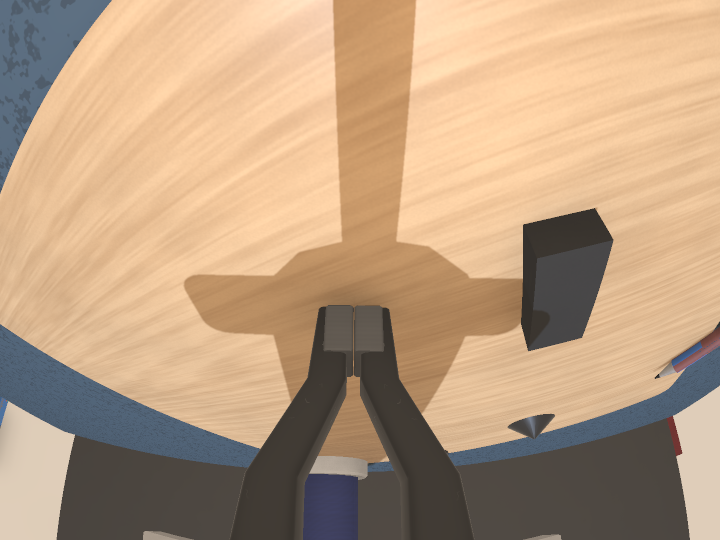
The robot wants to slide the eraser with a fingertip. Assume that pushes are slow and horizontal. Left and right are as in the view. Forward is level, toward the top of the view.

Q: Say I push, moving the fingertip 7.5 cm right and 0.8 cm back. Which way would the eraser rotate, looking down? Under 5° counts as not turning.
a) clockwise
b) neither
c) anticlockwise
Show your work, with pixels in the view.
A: The push goes from (353, 321) to (539, 327).
In the view, it goes mostly right.
The center of mass is at (559, 290). Projected to the push's height, it's at (557, 286).
The push's line passes below the center of mass.
Pushing right, below the center of mass, turns it counterclockwise.
Answer: c
